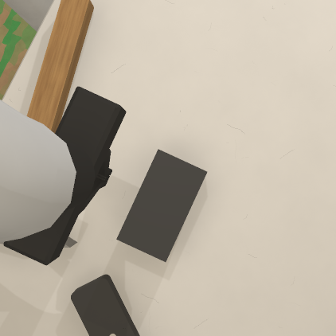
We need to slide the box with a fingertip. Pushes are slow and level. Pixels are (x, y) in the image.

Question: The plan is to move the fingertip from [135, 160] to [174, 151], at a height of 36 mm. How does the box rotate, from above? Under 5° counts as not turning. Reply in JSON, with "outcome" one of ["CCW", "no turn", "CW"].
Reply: {"outcome": "CW"}
